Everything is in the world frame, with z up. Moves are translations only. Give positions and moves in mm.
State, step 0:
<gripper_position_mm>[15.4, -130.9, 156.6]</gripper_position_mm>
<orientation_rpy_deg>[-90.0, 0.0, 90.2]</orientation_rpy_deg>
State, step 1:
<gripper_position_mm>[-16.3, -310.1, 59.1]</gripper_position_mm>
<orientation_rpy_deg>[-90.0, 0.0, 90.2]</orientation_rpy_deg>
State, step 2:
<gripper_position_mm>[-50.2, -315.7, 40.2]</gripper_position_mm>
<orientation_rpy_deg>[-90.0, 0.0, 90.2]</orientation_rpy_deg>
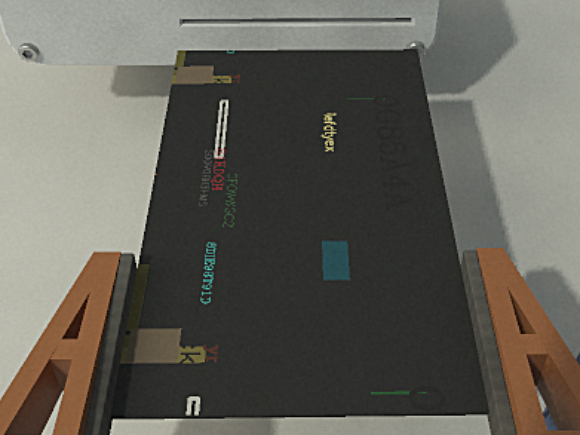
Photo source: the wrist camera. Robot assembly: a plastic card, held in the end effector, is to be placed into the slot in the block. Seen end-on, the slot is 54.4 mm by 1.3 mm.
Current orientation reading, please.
[-90.0, 0.0, 90.2]
